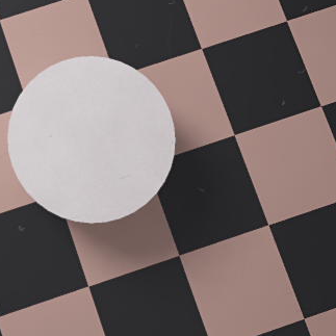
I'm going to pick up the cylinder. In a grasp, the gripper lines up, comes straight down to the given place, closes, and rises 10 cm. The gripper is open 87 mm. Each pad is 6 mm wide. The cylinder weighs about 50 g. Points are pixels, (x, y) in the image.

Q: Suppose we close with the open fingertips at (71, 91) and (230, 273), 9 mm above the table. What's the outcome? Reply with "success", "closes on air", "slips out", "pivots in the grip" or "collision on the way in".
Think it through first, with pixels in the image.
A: Way in: a finger hits the cylinder at (61, 81).
Answer: collision on the way in
